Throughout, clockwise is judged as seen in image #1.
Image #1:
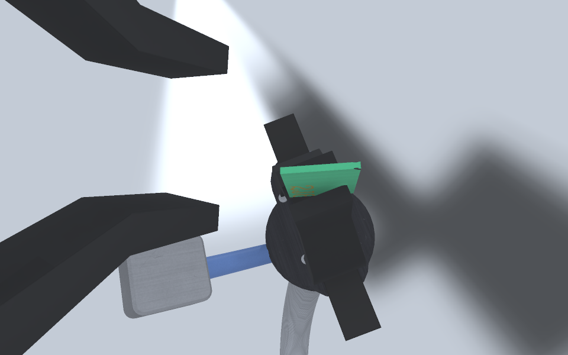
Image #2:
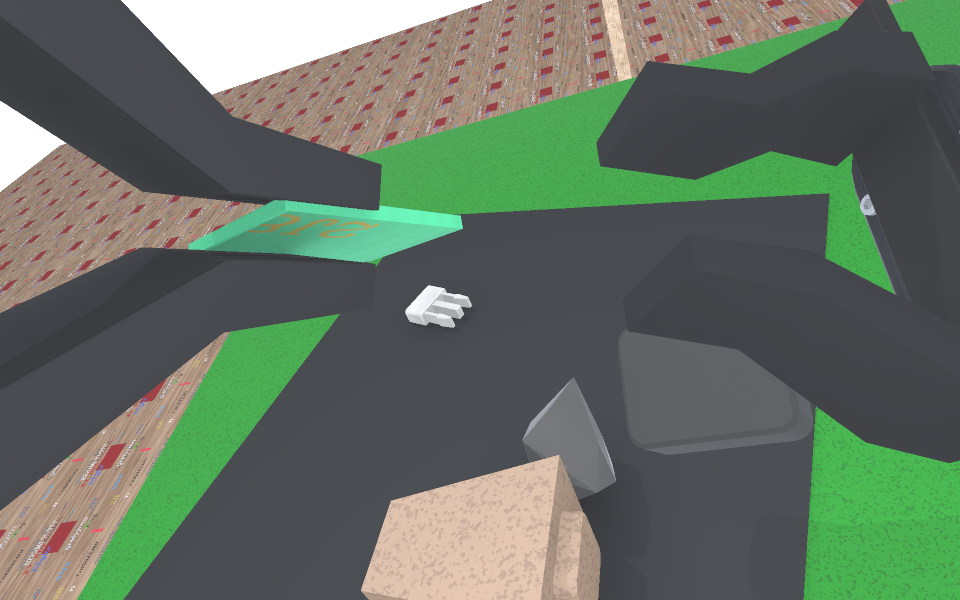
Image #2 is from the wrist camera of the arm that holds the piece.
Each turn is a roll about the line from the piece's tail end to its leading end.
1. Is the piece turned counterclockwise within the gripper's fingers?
no

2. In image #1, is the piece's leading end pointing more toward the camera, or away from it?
toward

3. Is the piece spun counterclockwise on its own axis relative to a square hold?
no
